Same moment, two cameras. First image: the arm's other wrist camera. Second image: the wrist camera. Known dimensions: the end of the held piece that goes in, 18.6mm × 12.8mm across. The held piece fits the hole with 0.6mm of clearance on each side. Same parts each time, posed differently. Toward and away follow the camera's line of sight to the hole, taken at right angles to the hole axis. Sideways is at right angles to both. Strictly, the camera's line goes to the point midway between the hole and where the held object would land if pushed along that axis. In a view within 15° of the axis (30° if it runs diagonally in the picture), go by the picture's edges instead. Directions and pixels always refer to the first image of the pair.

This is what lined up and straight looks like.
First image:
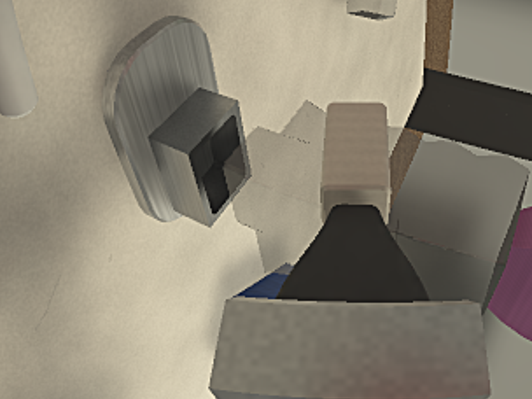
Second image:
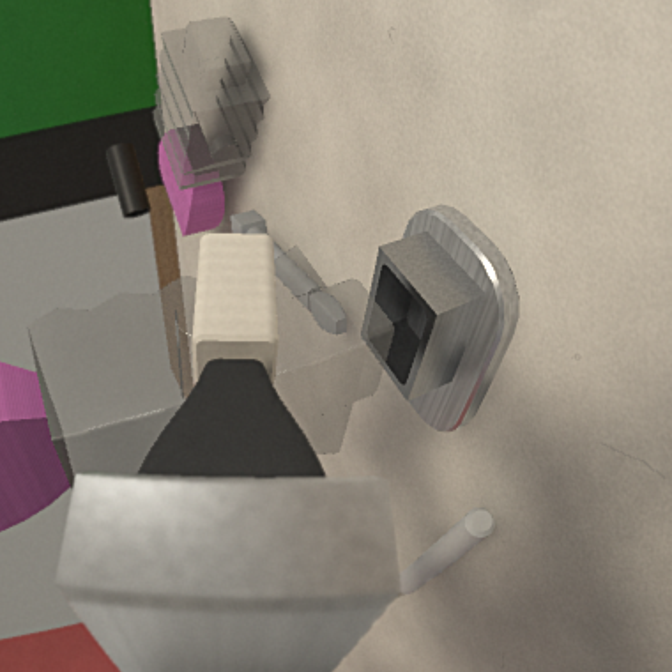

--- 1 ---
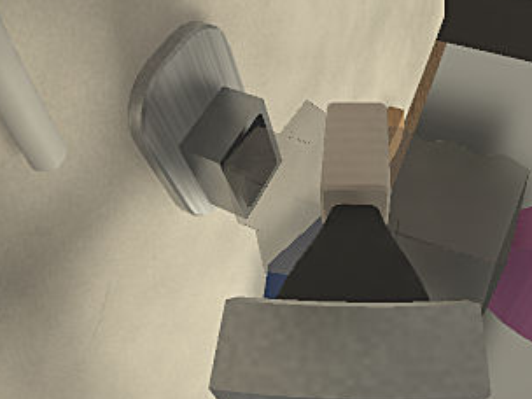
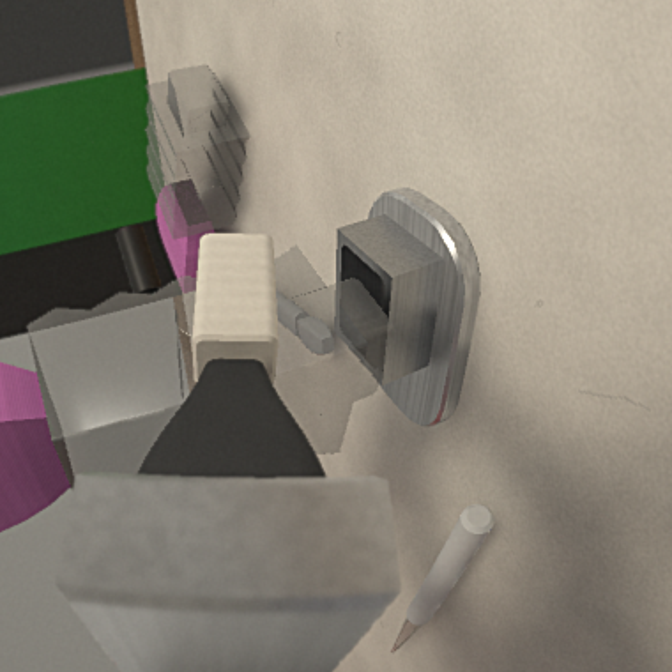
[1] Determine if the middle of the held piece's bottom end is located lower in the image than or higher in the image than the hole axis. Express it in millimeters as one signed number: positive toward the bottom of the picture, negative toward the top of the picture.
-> 3.2
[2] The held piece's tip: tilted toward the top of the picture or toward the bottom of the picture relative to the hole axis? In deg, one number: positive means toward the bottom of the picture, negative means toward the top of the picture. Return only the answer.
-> 0.0
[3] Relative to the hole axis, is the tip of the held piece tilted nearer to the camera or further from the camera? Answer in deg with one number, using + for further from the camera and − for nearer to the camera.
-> 0.1
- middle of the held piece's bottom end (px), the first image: x=245, y=175

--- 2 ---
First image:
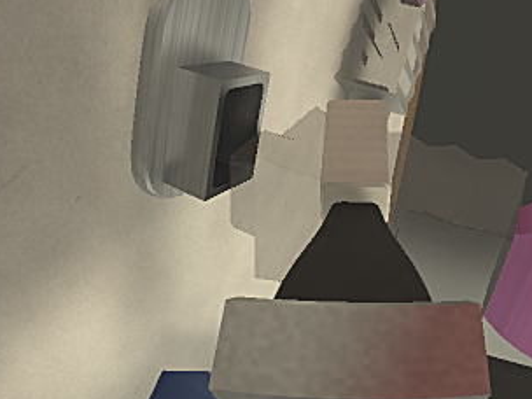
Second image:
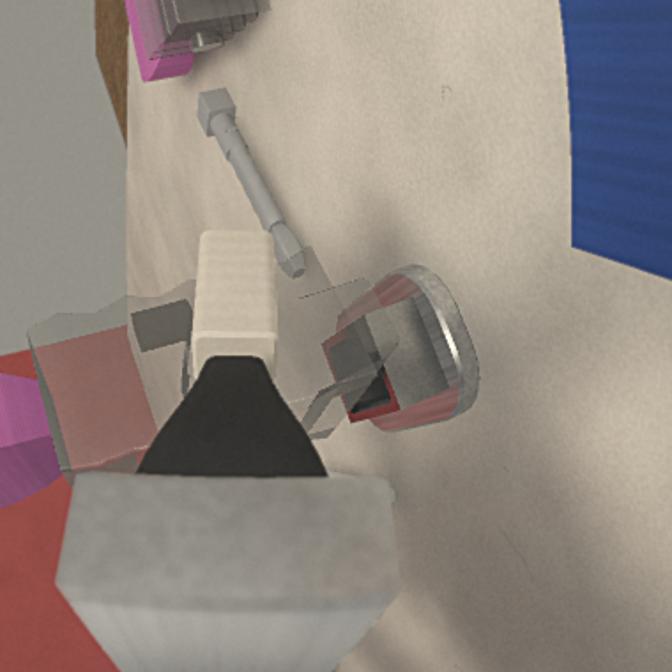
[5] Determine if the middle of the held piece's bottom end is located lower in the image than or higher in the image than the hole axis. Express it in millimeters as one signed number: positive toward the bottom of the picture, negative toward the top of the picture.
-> 7.6
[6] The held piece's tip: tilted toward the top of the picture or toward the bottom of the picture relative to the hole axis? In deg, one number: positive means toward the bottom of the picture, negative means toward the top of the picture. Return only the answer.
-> 0.0
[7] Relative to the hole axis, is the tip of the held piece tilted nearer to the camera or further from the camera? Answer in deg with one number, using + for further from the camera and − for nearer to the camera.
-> 0.0
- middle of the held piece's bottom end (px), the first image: x=246, y=178

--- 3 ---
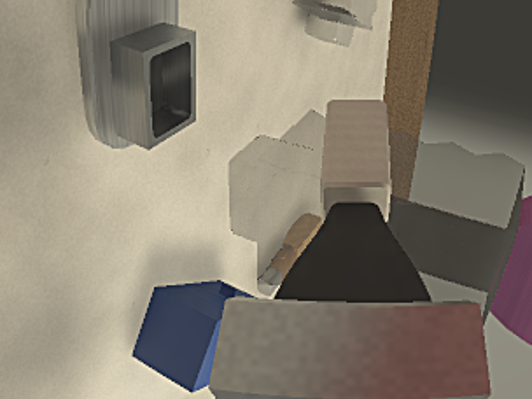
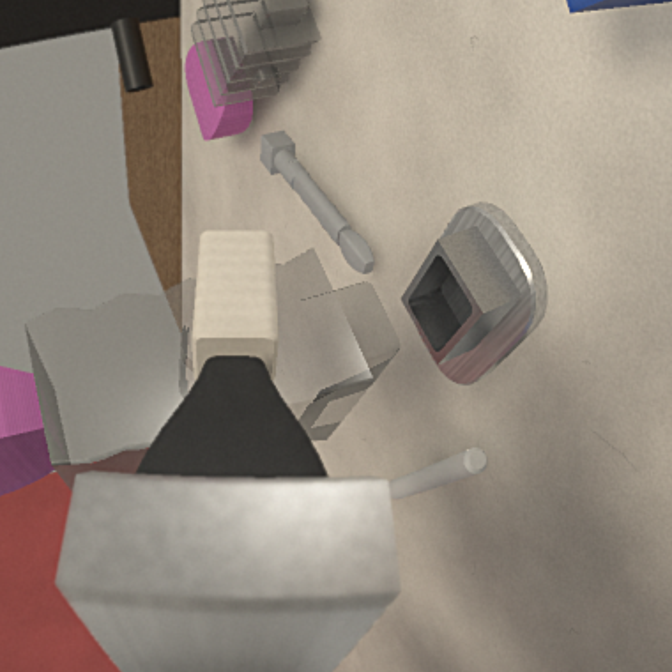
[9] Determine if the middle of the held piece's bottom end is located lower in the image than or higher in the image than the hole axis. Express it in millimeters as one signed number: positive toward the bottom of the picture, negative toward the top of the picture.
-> 13.3
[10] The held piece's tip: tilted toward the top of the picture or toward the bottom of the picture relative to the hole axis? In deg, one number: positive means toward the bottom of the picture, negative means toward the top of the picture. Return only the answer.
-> 2.7
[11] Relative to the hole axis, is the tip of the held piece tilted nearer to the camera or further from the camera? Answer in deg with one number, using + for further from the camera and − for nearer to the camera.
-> -1.3
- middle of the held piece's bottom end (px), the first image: x=244, y=183

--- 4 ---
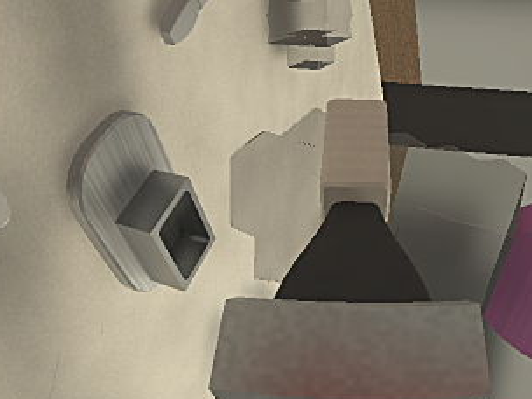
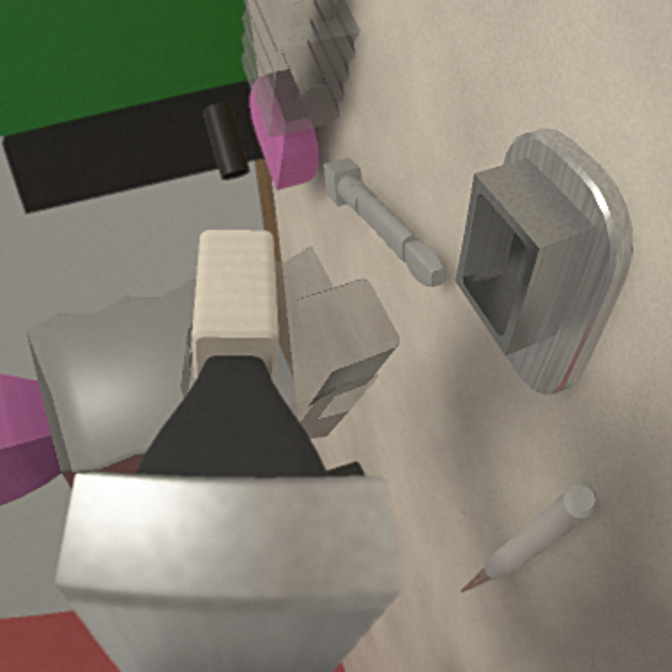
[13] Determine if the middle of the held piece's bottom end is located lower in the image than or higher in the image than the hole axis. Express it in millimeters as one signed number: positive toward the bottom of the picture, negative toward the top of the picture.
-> -15.5
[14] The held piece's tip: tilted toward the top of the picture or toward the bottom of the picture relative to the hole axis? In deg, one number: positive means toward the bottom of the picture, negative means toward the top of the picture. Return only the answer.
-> -10.1
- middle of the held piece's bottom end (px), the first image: x=246, y=178
